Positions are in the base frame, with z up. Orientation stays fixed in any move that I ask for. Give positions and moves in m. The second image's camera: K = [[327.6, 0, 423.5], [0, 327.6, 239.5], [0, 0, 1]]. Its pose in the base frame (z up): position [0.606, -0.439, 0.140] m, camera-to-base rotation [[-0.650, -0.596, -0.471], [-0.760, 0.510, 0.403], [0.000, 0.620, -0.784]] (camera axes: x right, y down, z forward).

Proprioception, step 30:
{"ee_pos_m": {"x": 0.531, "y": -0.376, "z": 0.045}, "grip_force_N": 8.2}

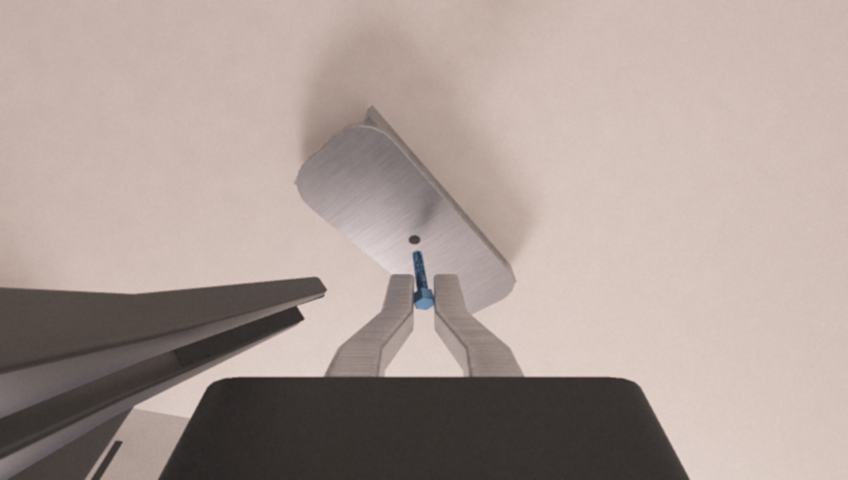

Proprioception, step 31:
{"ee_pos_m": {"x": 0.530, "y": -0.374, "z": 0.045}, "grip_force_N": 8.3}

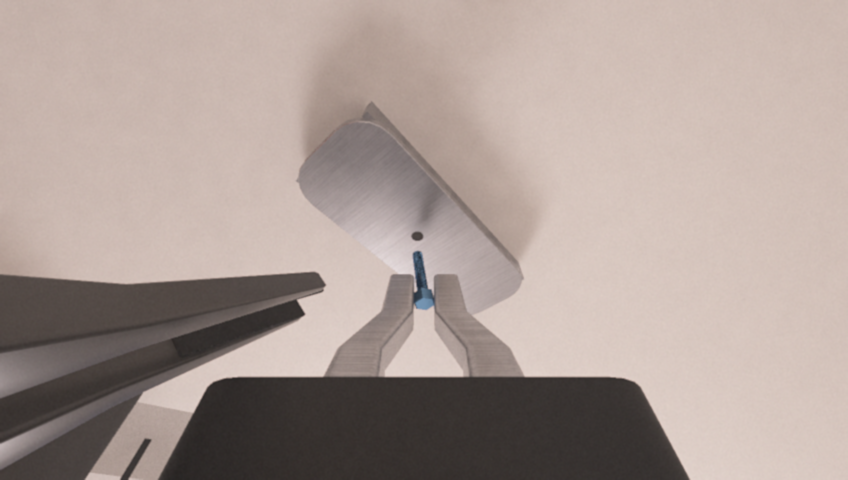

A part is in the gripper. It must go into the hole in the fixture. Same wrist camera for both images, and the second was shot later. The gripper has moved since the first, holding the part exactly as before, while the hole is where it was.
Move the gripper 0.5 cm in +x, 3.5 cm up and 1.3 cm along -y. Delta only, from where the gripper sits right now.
{"x": 0.005, "y": -0.013, "z": 0.035}
